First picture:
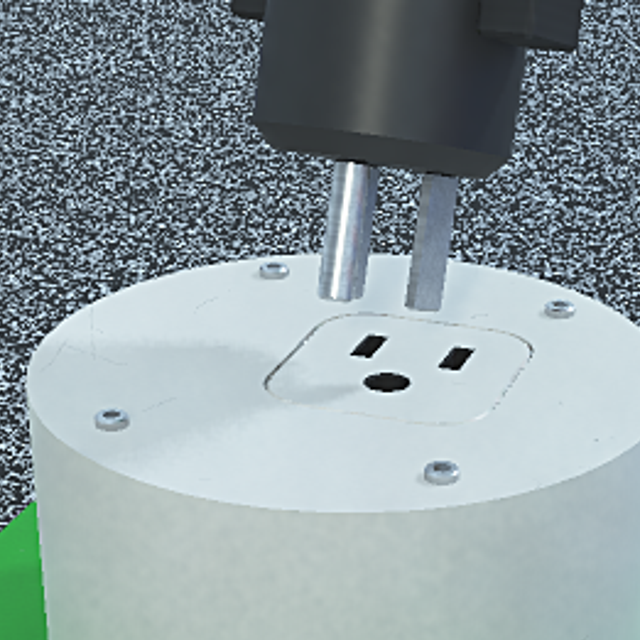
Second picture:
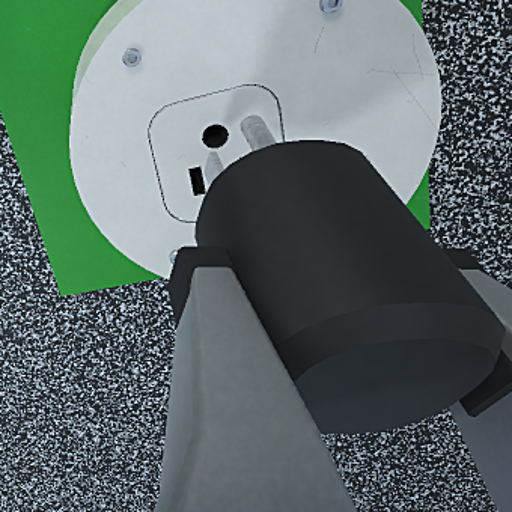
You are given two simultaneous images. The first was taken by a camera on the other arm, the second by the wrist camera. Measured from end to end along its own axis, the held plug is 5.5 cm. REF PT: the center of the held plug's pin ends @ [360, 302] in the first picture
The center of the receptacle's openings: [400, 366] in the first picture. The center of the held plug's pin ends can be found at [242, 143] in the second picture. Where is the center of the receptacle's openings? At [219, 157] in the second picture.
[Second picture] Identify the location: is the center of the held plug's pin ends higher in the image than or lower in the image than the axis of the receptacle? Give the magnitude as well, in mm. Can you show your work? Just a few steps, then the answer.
Tip at [242, 143], receptacle at [219, 157]
Gap along the axis ≈ 11.2 mm
Pushed straight in, it lands at [228, 128]
Its miss has a component of 29.3 px toward the top of the picture
Scale that way ≈ 3.81 px/mm
Offset = 29.3 / 3.81 = 7.7 mm
=> higher, 7.7 mm

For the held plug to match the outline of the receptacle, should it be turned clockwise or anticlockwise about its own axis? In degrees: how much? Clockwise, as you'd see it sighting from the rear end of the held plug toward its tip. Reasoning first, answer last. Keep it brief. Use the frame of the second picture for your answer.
Across its tip, its midline runs from [211, 143] to [274, 143]
Matched to the receptacle, that would run from [210, 151] to [276, 136]
So it's rolled about 17° clockwise
=> anticlockwise, 17°

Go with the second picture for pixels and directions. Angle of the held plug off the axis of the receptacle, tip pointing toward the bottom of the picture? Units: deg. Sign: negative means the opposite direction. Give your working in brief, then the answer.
Tip at [242, 143]
50 mm back along its center line: [358, 360]
If it were straight, that would be at [367, 272]
The difference has a component of 104.7 px toward the bottom of the picture
At about 6.29 px/mm, that's 104.7 / 6.29 = 16.6 mm
Its rear end leans asin(16.6 / 50) = 19° that way, so its tip points toward the top of the picture
=> -19

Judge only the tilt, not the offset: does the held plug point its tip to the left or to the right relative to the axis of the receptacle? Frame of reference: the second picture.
left
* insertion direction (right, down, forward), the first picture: [0.00, 0.84, 0.55]
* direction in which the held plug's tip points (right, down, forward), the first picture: [-0.13, 0.96, 0.25]
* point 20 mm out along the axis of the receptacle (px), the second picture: [244, 190]
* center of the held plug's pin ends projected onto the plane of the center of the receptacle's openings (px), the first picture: [360, 382]

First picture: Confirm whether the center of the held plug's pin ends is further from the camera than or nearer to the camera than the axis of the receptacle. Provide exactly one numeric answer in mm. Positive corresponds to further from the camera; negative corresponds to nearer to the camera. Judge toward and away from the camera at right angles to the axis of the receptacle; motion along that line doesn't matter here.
-5.6
